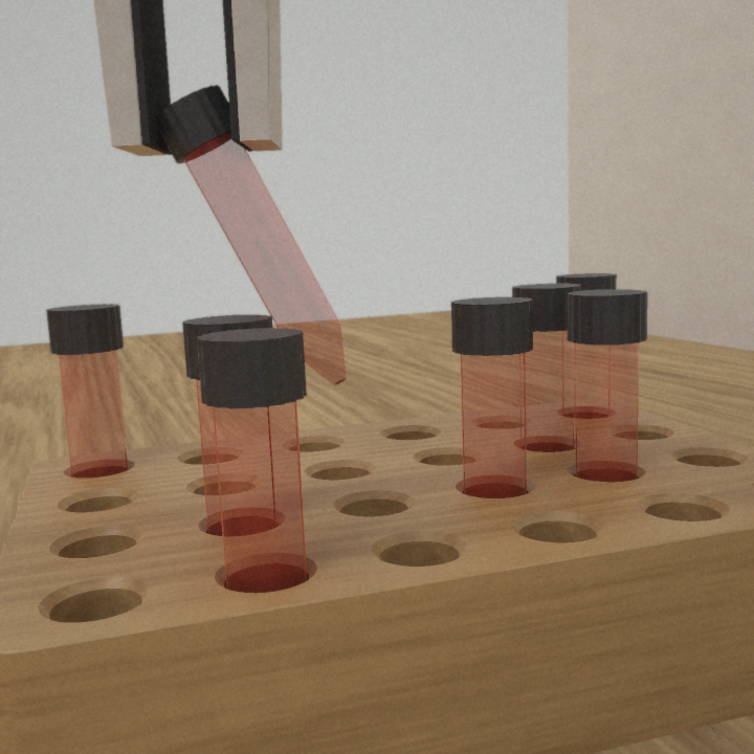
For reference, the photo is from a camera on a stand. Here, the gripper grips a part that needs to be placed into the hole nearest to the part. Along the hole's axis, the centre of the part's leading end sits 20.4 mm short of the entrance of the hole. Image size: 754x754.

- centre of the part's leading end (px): (340, 381)
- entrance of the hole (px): (340, 469)
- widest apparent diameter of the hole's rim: 59 px
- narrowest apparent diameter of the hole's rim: 16 px
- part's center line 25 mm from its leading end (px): (289, 290)
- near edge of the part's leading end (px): (340, 383)
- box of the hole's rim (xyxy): [310, 461, 369, 478]
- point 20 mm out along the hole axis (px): (336, 387)
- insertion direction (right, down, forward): [0.04, 0.98, 0.17]
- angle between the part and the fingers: 26 deg
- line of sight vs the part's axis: 81 deg
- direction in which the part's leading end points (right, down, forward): [0.47, 0.86, 0.18]
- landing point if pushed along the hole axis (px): (344, 463)
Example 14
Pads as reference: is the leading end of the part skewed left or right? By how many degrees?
right, 26 deg
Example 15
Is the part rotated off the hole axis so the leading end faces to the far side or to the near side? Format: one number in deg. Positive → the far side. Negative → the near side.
0
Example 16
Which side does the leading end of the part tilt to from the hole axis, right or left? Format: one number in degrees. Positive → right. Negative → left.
26
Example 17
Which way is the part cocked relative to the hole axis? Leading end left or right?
right
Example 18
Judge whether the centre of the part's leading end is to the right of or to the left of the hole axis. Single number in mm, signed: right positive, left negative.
1
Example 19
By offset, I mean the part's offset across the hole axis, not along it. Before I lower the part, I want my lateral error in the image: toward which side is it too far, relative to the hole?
The right.
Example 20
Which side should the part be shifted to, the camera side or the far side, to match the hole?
The camera side, 5 mm.
